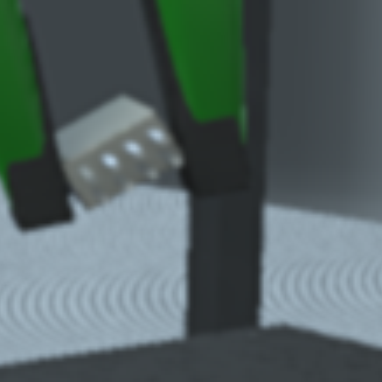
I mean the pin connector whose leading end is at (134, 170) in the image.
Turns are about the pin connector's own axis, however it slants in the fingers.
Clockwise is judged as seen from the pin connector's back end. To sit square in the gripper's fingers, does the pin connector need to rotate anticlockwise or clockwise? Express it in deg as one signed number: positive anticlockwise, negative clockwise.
18

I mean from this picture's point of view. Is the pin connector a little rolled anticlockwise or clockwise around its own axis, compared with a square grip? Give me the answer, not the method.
Anticlockwise

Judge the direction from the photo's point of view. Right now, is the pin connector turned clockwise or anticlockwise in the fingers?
Anticlockwise
